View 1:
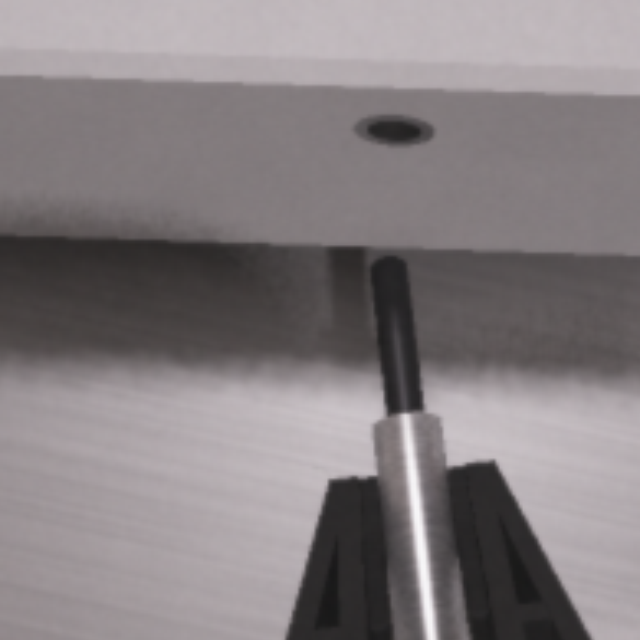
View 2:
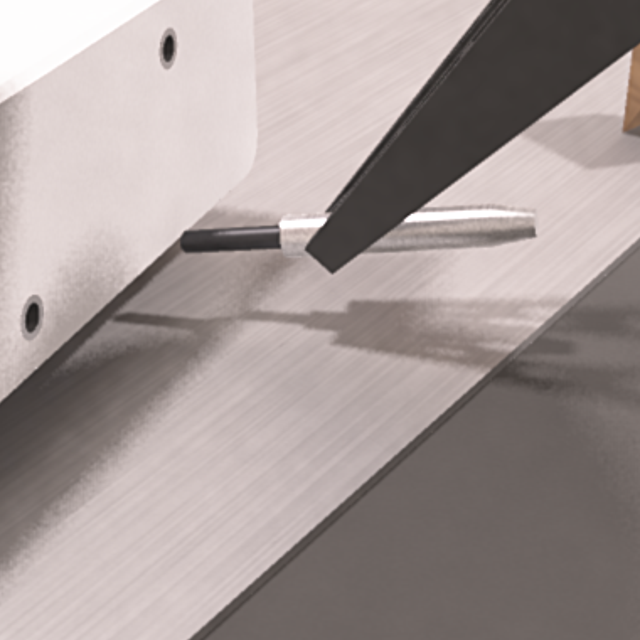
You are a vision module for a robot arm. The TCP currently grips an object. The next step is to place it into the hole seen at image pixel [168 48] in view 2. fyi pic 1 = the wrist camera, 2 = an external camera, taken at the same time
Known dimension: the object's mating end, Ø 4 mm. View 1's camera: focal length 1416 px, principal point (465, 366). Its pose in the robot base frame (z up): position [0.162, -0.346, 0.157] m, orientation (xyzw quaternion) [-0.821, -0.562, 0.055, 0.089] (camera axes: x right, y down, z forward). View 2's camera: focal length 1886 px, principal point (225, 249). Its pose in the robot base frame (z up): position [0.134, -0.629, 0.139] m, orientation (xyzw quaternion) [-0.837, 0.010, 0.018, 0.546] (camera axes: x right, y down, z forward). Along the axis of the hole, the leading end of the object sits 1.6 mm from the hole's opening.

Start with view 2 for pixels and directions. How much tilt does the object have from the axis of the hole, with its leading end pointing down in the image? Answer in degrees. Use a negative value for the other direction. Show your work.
Leading end at (182, 242)
50 mm back along its center line: (477, 226)
If it were straight, that would be at (469, 280)
The difference has a component of 54.0 px up in the image
At about 6.26 px/mm, that's 54.0 / 6.26 = 8.6 mm
Its back end leans asin(8.6 / 50) = 10° that way, so its leading end points down in the image
Answer: 10

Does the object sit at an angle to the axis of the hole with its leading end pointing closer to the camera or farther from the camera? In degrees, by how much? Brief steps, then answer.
If it were straight, the object would be seen about 67° from end-on
It's seen about 72° from end-on
Its back end leans 72 - 67 = 5° farther from the camera, so its leading end points closer to the camera
Answer: 5 degrees closer

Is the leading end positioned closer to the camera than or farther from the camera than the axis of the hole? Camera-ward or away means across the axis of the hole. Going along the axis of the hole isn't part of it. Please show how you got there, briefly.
View 2: leading end at (182, 242), hole at (168, 48)
View 1: leading end at (387, 261), hole at (394, 130)
Let g be the gap along the axis, d the offset away from view 2's camera, and s the offset downward in view 2
s ≈ 31.5 mm
In view 2 it looks 5.3 mm out along the axis: 0.91 g + 0.41 d - 0.02 s = 5.3
In view 1 it looks -0.1 mm across the axis (right is positive): 0.94 d - 0.33 s = -0.1
Solving: g = 1.6 mm, d = 11.0 mm
Answer: Farther
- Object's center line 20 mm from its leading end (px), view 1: (408, 442)
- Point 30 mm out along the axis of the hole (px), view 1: (378, 491)
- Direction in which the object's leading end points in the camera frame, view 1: [-0.12, -0.94, 0.32]
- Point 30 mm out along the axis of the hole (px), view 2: (342, 64)
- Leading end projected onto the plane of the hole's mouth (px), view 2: (173, 241)
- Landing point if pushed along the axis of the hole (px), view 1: (388, 246)
